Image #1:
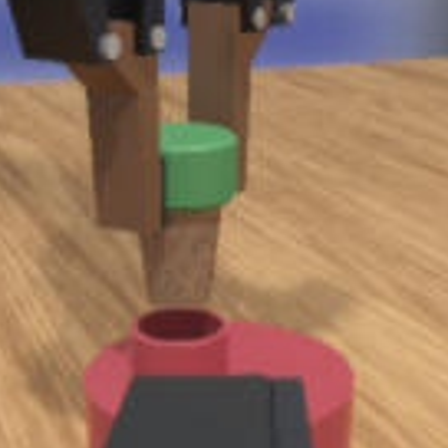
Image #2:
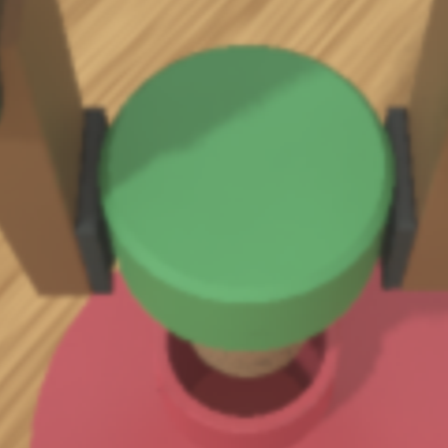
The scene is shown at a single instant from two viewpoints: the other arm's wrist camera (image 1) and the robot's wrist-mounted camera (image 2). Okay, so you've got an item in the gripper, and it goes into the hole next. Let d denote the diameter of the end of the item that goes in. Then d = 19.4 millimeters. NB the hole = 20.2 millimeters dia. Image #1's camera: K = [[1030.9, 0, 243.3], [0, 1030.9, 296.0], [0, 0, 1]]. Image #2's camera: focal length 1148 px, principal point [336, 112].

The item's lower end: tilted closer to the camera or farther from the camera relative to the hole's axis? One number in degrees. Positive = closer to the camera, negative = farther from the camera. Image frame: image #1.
0.0

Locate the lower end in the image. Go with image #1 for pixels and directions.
[179, 296]

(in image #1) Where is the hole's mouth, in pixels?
[179, 324]

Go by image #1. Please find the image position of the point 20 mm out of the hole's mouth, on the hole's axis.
[178, 245]

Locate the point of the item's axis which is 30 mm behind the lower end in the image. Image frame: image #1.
[177, 172]

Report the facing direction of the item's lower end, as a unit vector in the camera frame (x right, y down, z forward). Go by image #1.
[-0.01, 0.93, 0.36]

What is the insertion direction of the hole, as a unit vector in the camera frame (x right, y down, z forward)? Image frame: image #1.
[-0.01, 0.93, 0.36]

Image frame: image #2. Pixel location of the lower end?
[248, 316]

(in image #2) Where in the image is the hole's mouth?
[247, 337]

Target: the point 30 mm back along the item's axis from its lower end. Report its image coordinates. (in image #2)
[248, 203]

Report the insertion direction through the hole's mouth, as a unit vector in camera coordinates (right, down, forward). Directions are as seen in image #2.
[-0.07, 0.52, 0.85]

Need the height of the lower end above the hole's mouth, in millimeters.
7.2 mm

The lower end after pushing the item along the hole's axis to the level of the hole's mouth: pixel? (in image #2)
[248, 337]

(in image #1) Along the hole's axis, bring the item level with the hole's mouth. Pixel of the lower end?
[179, 324]
